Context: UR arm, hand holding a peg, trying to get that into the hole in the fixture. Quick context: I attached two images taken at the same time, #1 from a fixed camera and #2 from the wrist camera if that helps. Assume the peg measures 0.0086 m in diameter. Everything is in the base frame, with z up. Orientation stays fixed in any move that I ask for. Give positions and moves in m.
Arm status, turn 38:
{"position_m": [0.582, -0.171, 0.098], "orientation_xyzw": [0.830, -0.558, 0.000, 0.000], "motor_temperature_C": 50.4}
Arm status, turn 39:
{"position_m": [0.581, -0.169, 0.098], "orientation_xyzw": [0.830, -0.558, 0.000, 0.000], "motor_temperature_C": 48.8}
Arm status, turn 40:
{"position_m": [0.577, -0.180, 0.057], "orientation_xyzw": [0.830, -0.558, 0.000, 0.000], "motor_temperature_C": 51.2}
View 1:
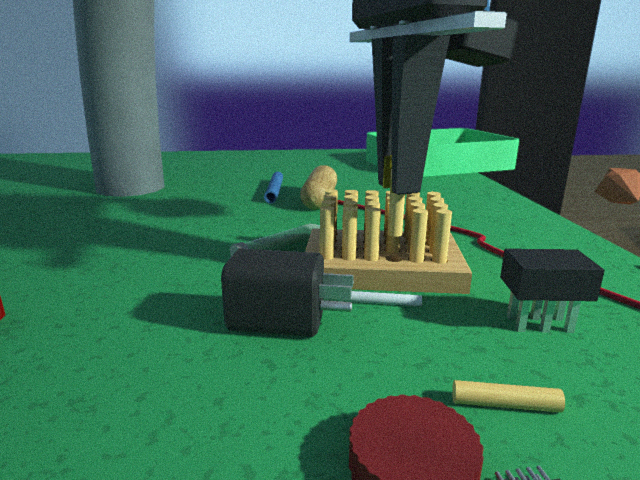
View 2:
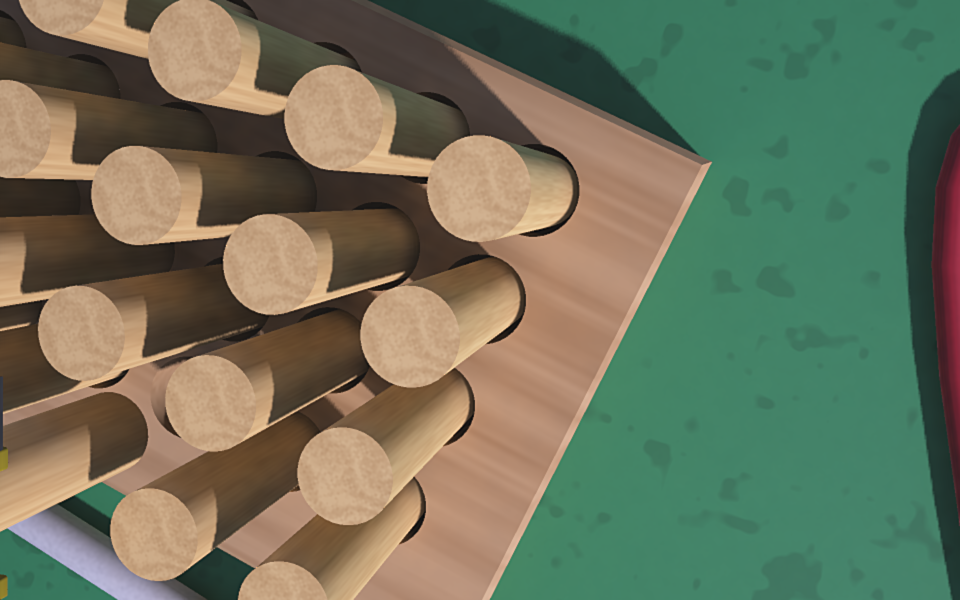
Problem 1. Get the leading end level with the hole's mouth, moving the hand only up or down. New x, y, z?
[0.577, -0.180, 0.041]

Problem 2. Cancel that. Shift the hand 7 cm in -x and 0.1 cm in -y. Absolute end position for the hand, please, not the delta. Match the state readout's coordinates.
[0.507, -0.181, 0.057]

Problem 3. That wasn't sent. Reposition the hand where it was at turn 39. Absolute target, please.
[0.581, -0.169, 0.098]
